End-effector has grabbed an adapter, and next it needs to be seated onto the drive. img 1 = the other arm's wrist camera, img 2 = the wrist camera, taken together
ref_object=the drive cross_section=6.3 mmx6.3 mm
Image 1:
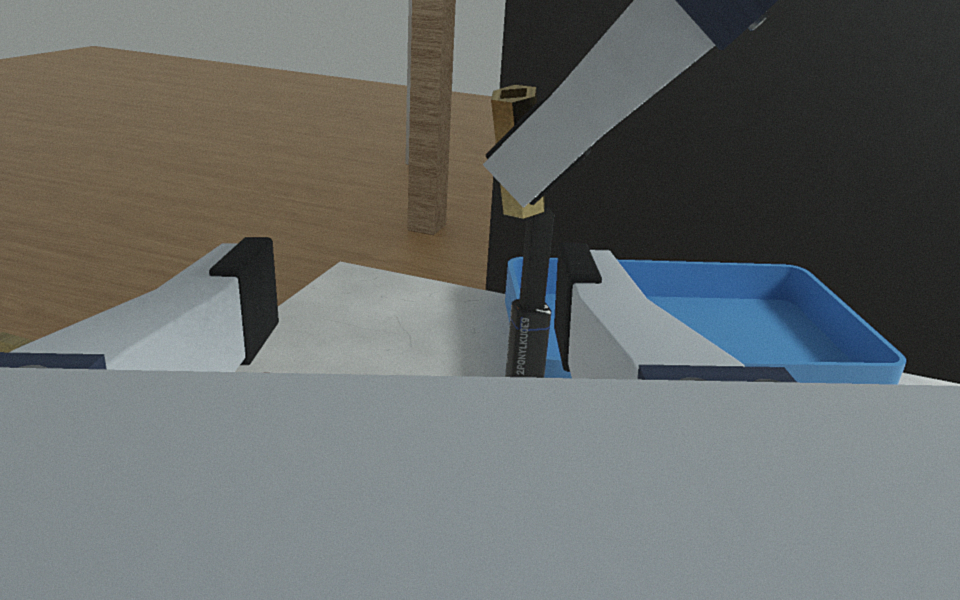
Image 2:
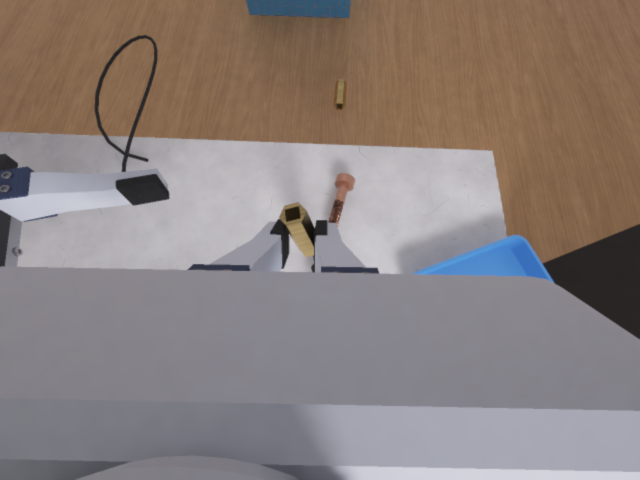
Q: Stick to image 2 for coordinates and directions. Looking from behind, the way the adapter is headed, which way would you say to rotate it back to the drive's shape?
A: Counterclockwise.
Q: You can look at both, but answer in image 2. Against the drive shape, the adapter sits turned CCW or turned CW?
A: CW
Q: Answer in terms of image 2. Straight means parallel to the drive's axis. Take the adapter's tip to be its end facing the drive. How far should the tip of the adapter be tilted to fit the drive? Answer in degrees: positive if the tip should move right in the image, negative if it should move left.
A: -10°
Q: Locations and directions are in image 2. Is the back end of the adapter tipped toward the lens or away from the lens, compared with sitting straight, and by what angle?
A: Away from the lens, 9°
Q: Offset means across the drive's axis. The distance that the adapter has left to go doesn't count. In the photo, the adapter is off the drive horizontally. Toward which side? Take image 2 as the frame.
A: The left side
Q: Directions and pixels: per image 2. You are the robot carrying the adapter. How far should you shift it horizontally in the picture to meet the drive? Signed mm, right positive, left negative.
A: +4.9 mm
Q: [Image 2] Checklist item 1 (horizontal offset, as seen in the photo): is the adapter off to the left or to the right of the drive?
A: Left
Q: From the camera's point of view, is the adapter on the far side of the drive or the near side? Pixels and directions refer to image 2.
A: The far side
